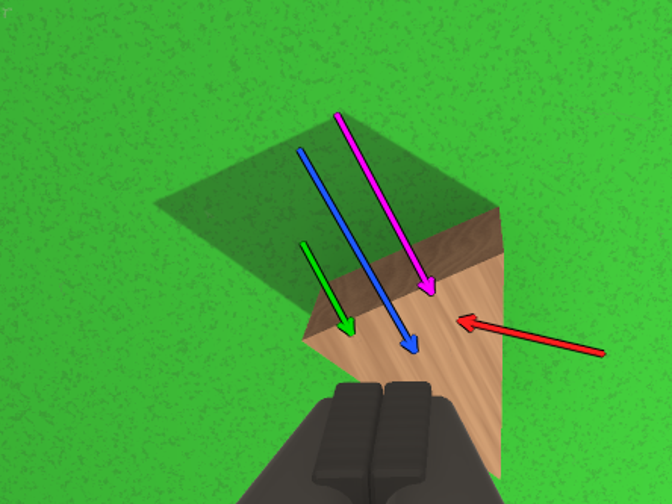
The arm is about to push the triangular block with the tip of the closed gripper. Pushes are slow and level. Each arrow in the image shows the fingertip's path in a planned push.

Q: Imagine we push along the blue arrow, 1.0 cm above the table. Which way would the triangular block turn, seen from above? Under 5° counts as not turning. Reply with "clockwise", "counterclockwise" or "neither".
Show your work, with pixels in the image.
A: The push goes from [299, 150] to [414, 350].
In the image, it goes mostly down.
The center of mass is at [437, 330]. Projected to the push's height, it's at [438, 316].
The push's line passes left of the center of mass.
Pushing down, left of the center of mass, turns it counterclockwise.
Answer: counterclockwise
